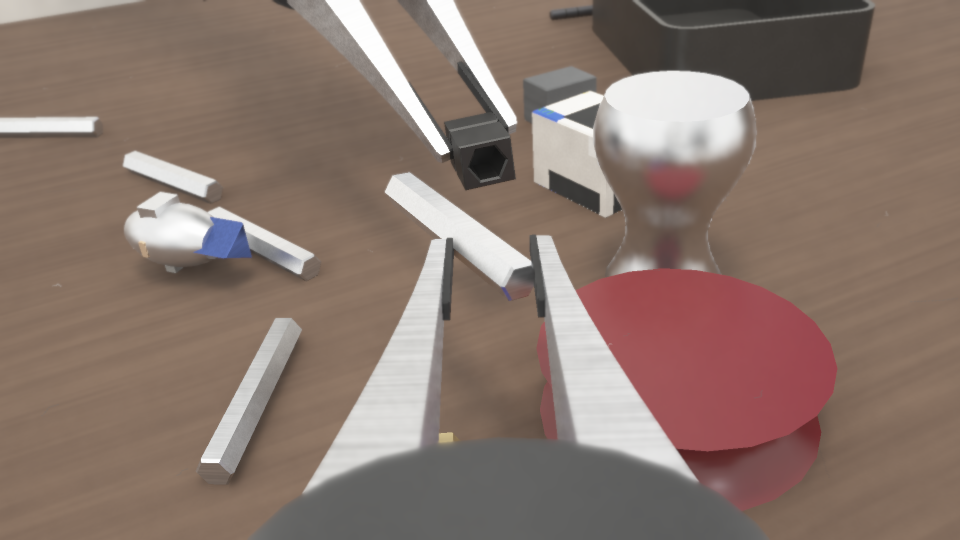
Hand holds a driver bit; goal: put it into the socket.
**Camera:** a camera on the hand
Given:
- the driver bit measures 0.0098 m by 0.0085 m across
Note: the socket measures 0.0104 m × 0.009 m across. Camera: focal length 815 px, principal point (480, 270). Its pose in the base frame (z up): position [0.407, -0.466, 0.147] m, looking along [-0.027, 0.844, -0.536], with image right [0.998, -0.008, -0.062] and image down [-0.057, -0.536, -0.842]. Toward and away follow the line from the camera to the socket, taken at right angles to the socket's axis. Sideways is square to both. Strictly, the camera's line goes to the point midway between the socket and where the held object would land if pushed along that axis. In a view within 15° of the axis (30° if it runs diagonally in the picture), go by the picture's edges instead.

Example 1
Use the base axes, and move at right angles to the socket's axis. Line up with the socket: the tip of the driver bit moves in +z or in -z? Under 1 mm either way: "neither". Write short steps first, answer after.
Move right ≈ 24.0 mm, along [0.92, 0.22, 0.32]
Move away from the camera ≈ 6.0 mm, along [0.32, 0.02, -0.95]
z: 24.0 × 0.32 + 6.0 × -0.95 = 2.0 mm
So: +z

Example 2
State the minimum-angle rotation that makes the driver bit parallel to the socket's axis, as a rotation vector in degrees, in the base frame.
[-2, -1, -18]

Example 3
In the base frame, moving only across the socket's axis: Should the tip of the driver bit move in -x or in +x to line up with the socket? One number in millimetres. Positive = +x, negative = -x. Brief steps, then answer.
Move right ≈ 24.0 mm, along [0.92, 0.22, 0.32]
Move away from the camera ≈ 6.0 mm, along [0.32, 0.02, -0.95]
x: 24.0 × 0.92 + 6.0 × 0.32 = 24.0 mm
So: 24.0

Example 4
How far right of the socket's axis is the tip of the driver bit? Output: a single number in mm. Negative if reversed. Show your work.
Tip at (400, 188), socket at (487, 163)
Gap along the axis ≈ 2.8 mm
Pushed straight in, it lands at (399, 184)
Its miss has a component of 88.8 px left
Scale that way ≈ 3.7 px/mm
Offset = 88.8 / 3.7 = 24.0 mm
So: -24.0

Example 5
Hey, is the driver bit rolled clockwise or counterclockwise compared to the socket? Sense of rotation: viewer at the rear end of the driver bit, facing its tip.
Clockwise

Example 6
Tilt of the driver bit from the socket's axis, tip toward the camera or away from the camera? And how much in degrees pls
Toward, 8 degrees

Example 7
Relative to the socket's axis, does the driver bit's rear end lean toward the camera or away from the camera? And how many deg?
Away, 8 degrees

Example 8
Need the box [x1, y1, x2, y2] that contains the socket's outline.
[470, 147, 505, 180]

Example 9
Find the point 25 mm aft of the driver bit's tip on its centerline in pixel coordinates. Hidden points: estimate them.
(445, 223)

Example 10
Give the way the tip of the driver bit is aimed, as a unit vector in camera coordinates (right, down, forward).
[-0.51, -0.42, 0.75]

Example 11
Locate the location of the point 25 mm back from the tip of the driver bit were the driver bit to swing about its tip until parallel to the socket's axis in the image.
(414, 227)
